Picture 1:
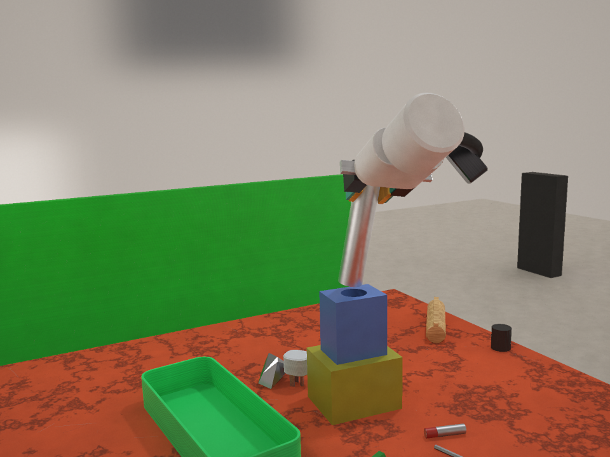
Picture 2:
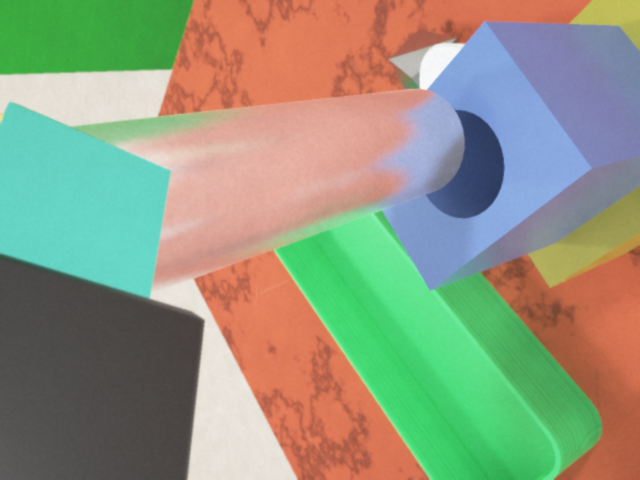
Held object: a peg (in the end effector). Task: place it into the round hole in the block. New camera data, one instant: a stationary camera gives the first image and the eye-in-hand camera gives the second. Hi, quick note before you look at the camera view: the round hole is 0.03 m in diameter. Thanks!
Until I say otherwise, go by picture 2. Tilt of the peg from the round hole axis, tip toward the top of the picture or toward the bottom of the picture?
up

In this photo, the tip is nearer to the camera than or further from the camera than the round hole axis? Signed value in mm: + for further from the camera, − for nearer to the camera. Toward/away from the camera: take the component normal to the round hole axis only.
4.6

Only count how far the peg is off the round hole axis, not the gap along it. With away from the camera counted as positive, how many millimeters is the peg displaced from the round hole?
4.6 mm

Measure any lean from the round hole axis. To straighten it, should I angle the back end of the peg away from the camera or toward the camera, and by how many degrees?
Away from the camera, 10.2 degrees

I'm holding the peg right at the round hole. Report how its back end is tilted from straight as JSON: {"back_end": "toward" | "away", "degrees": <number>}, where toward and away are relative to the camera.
{"back_end": "toward", "degrees": 10.2}

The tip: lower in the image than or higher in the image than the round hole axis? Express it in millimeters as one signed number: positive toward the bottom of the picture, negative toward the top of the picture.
-8.0

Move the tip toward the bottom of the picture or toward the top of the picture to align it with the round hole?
down
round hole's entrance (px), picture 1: [353, 292]
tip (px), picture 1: [350, 282]
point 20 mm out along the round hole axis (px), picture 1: [353, 275]
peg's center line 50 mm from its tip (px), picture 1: [357, 241]
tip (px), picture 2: [416, 142]
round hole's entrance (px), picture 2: [457, 165]
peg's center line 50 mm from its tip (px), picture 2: [294, 170]
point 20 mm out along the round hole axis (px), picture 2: [408, 174]
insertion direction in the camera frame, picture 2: [0.76, -0.20, 0.61]
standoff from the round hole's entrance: 10.0 mm
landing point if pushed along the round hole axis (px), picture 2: [440, 138]
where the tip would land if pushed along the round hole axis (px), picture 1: [350, 290]
